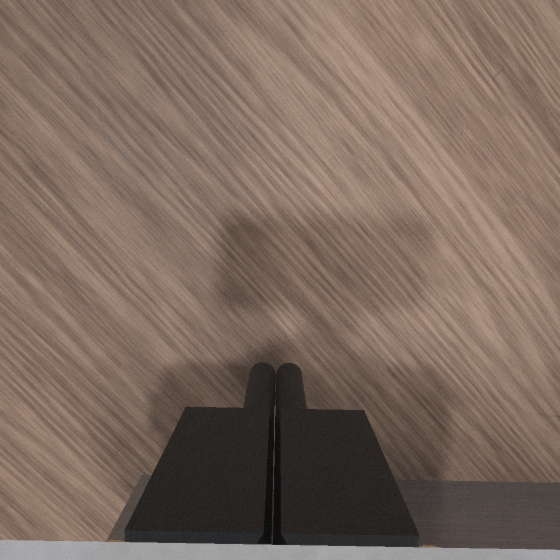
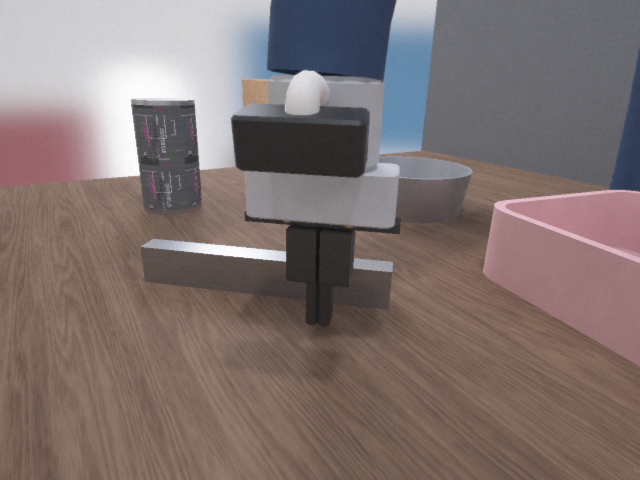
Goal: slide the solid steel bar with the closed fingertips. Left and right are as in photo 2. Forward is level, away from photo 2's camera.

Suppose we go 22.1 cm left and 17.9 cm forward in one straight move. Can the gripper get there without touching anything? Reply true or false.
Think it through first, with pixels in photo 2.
Path of the gripper's tip: (319, 318) to (101, 221)
Height above the table: 0.6 cm to 0.6 cm
After 4.9 cm, a finger hits the solid steel bar at (262, 286).
Answer: false
